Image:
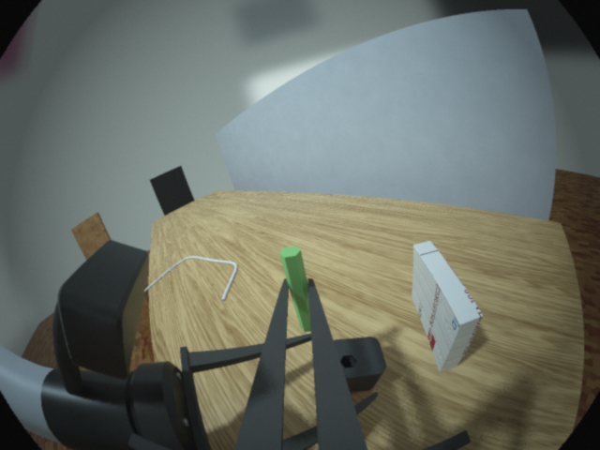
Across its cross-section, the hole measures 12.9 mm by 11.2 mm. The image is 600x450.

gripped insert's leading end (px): [308, 326]
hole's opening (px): [348, 361]
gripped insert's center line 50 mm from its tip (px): [295, 274]
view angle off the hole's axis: 31°
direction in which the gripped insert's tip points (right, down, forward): [0.18, 0.90, 0.40]
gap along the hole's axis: 16.1 mm
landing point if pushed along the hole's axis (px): [308, 338]
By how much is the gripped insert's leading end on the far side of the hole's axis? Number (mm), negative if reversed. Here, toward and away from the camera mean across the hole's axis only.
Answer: +16.8
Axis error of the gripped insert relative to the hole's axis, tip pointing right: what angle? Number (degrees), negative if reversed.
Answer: +10
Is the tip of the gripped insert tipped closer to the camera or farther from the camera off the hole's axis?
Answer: farther
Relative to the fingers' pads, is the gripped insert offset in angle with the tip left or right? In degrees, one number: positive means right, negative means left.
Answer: +11
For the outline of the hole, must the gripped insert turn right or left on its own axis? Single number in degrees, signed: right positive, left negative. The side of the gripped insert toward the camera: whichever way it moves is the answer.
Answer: -1
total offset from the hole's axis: 37.1 mm
